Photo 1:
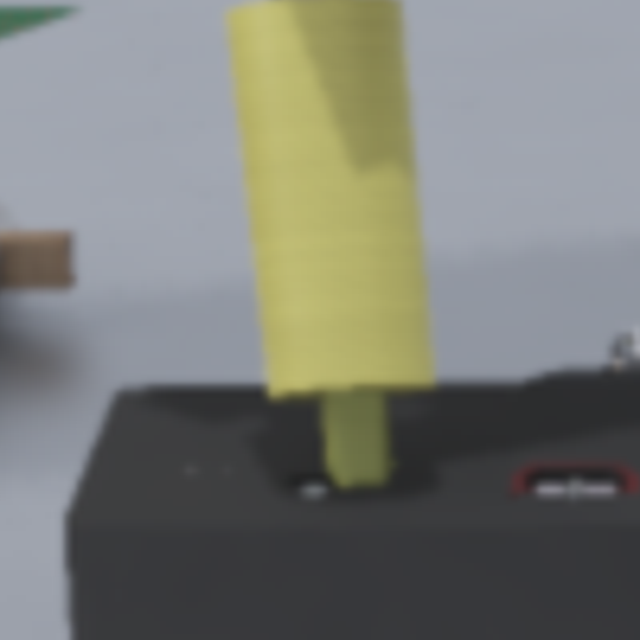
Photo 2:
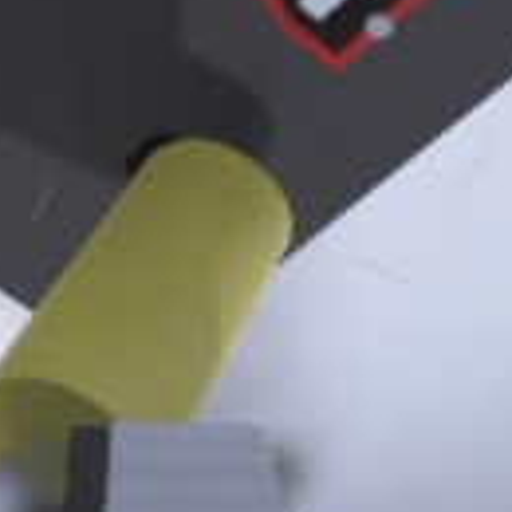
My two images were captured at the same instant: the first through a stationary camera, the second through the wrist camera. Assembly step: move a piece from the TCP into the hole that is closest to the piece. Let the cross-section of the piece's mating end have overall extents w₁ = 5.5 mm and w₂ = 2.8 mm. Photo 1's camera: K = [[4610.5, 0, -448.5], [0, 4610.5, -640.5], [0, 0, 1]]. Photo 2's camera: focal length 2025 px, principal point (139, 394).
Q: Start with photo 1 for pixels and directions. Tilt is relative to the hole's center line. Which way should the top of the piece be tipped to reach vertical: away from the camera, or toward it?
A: toward

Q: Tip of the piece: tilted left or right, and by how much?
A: Right by 2°

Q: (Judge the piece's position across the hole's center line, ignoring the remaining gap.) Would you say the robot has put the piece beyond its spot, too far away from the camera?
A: No

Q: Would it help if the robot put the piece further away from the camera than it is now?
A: Yes

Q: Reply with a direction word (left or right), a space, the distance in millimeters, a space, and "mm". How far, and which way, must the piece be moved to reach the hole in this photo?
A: left 4 mm

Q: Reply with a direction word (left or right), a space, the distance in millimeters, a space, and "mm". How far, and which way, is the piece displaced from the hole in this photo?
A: right 4 mm

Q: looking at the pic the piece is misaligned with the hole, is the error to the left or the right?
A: to the right
